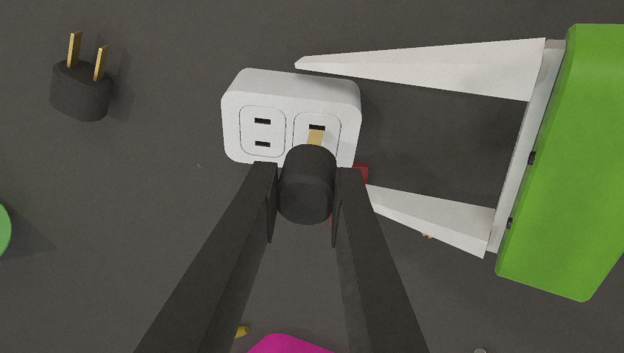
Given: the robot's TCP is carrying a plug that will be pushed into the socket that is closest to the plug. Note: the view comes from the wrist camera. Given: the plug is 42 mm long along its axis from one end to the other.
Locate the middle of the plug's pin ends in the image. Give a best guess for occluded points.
[316, 142]

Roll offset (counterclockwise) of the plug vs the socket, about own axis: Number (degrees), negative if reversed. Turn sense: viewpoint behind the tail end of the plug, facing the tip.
2

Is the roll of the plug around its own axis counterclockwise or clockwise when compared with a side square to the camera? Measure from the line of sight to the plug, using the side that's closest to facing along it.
counterclockwise

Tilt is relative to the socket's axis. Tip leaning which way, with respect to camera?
Toward the camera.

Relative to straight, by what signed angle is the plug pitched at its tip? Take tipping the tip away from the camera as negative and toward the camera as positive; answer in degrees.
+2°

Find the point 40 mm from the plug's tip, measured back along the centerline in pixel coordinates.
[304, 200]

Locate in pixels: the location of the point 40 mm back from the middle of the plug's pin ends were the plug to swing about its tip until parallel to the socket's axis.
[308, 198]

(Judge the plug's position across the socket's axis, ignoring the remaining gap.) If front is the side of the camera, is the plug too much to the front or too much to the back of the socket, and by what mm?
Too much to the front, 0.9 mm.

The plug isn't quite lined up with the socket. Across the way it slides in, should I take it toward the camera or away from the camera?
away

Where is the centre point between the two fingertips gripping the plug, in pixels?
[306, 187]

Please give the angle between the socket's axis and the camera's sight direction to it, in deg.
32°

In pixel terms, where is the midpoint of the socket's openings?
[315, 139]

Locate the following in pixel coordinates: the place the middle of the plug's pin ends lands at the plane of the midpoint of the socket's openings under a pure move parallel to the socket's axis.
[316, 137]

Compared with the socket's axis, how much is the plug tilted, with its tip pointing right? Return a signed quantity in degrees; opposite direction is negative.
2

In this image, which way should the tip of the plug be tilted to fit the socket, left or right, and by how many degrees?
Left, 2 degrees

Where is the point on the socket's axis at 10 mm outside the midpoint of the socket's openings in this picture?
[314, 150]

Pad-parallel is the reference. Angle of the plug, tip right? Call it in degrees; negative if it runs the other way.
4
